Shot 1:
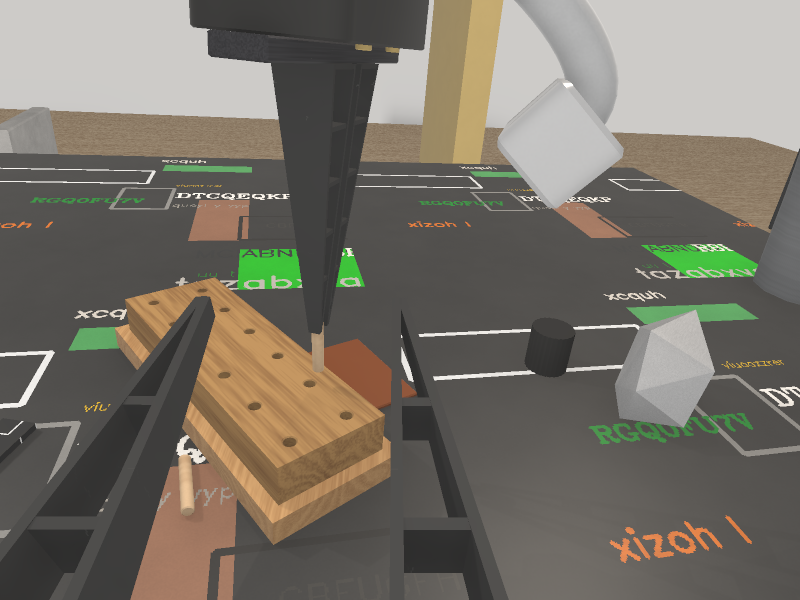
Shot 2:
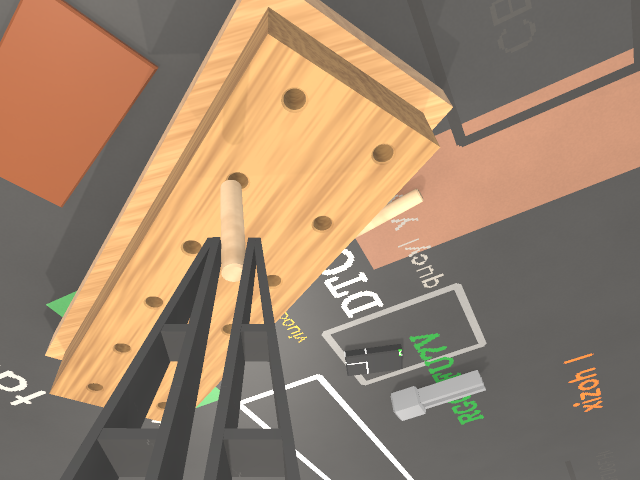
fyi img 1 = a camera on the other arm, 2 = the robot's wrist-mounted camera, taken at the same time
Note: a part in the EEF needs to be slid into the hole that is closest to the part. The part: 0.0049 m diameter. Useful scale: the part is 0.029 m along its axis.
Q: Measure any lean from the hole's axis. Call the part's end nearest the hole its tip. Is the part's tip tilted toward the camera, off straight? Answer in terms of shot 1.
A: No.
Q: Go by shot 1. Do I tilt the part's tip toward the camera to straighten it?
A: Yes.
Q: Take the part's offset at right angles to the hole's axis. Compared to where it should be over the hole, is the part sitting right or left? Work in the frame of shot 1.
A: right
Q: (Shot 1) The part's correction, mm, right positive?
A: -3.6 mm
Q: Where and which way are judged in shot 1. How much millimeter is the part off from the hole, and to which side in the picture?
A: 3.6 mm to the right
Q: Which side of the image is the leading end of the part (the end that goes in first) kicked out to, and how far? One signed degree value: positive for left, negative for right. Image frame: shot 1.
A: -1.6°
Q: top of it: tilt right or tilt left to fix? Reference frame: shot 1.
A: right
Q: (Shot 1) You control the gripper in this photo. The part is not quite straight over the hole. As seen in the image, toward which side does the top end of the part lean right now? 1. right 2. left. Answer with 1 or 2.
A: 2
